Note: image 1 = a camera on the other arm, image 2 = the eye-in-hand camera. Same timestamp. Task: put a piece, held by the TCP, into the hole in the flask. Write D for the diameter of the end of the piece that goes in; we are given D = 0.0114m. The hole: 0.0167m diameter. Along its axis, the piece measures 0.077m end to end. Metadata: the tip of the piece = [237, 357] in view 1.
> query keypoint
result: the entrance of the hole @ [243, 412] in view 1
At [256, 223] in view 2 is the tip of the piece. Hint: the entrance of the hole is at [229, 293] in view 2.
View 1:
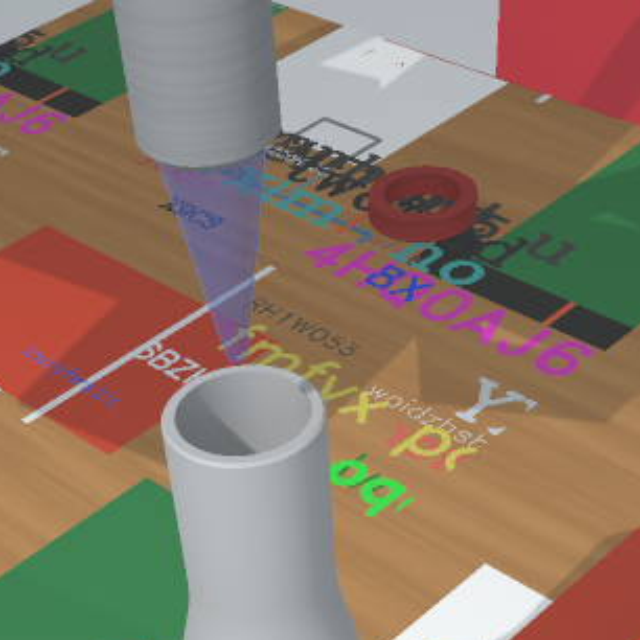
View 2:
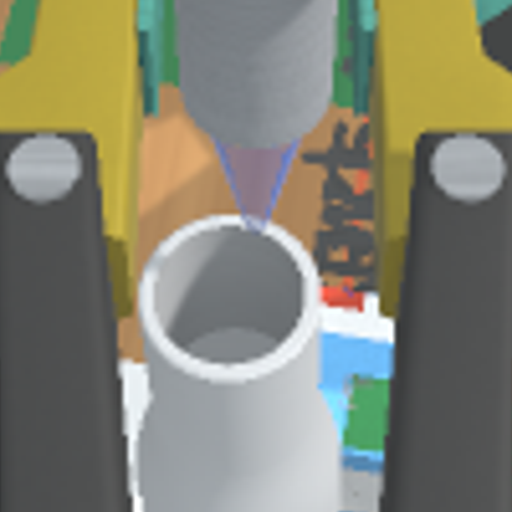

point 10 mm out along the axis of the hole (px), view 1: [234, 340]
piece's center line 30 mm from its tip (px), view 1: [203, 91]
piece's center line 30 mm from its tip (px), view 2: [256, 61]
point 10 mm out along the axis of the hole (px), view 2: [226, 248]
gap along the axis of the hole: 10 mm
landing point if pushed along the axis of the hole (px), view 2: [257, 271]
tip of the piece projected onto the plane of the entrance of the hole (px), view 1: [245, 433]
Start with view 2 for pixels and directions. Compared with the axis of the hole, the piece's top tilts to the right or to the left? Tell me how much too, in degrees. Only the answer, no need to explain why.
right, 1 degree
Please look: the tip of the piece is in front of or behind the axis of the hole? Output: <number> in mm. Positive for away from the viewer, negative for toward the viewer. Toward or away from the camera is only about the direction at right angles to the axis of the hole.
3
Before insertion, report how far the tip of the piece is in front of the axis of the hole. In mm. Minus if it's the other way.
-3
